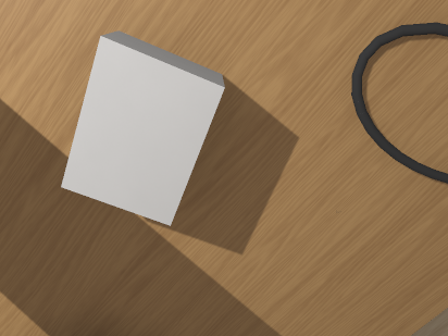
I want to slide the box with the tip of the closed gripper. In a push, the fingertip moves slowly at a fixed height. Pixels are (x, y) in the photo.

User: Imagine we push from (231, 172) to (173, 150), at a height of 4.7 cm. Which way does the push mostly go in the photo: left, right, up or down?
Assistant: left

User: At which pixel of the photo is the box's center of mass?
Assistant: (144, 128)

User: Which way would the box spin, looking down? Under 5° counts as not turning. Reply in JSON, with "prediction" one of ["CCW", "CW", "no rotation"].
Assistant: {"prediction": "no rotation"}
